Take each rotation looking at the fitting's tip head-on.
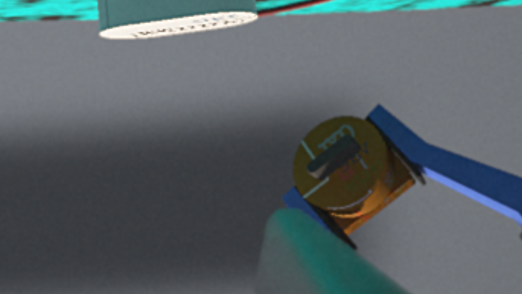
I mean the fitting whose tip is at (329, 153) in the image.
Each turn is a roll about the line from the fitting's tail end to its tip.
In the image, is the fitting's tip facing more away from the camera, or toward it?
Toward
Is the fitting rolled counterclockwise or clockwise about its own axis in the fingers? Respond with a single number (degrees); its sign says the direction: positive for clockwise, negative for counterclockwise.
7
